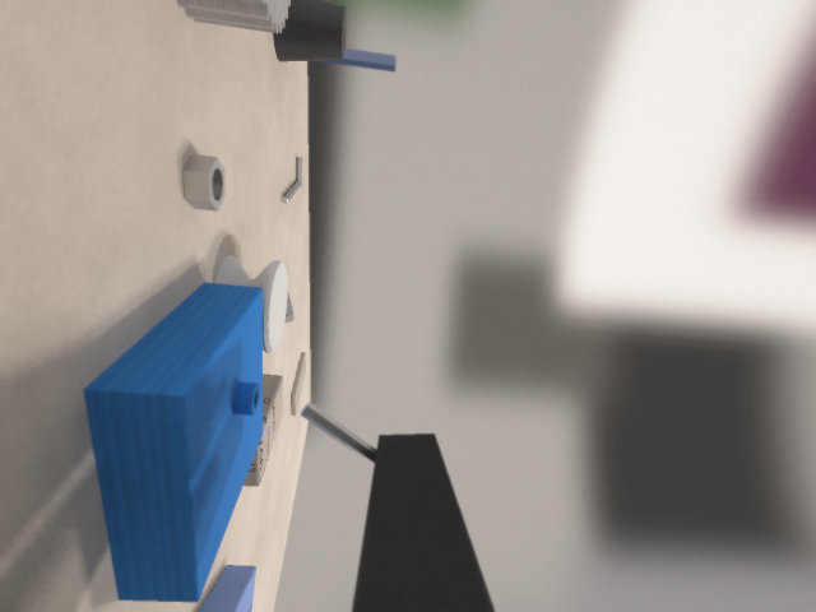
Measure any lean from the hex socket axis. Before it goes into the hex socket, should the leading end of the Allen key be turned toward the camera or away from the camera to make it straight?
away
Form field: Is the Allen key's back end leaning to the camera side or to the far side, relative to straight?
The back end leans 19° to the far side.
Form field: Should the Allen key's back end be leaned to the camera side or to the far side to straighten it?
The back end should be leaned 19° to the camera side.
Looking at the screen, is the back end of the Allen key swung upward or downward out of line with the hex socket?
downward
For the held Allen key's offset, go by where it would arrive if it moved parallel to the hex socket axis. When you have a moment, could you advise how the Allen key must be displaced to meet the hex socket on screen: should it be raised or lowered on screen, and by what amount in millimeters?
Raised, 2 mm
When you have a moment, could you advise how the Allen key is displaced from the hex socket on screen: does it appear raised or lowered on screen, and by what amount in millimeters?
Lowered, 2 mm
